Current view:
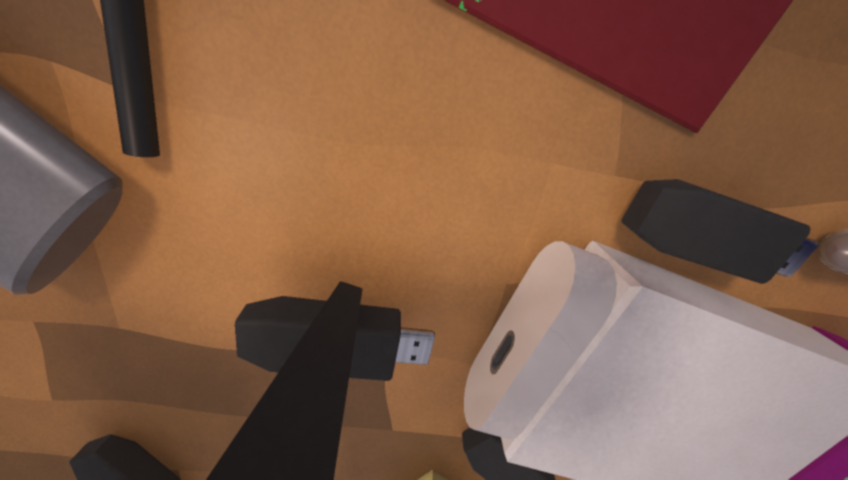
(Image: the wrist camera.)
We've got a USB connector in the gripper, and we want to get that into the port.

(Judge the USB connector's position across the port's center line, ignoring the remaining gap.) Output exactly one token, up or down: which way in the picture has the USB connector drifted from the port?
down

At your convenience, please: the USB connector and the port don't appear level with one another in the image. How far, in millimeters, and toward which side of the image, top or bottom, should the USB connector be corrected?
Toward the top, 3.3 mm

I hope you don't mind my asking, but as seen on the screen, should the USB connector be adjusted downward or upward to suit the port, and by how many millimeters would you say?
Upward, 3.3 mm

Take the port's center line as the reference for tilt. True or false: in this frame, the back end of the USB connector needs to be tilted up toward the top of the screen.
True

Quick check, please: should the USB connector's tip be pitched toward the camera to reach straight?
No

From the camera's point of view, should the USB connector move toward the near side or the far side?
Toward the near side.

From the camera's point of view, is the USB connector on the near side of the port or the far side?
The far side.
